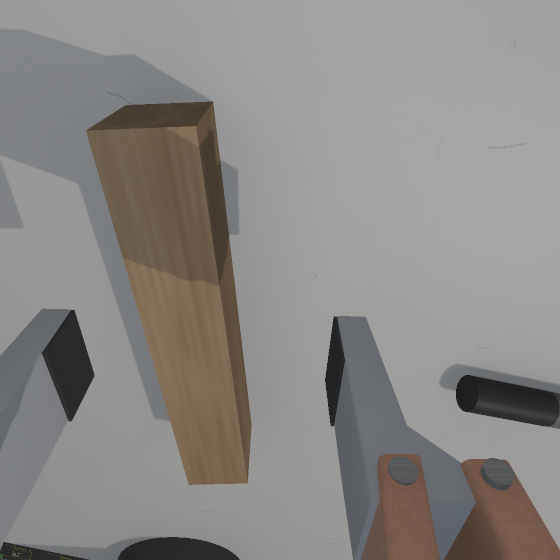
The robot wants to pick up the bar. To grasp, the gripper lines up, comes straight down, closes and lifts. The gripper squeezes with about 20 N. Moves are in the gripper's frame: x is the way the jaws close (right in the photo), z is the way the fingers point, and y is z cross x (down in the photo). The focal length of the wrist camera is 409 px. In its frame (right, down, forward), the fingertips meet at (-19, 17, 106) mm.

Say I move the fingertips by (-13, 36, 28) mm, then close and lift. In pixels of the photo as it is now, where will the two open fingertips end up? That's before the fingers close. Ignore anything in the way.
(102, 364) and (275, 368)

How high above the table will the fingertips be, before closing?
25 mm

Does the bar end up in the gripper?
Yes

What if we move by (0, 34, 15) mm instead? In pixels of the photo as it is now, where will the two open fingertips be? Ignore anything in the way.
(127, 388) and (314, 392)

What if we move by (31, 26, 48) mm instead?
(227, 312) and (387, 316)

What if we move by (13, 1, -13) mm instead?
(123, 388) and (390, 393)
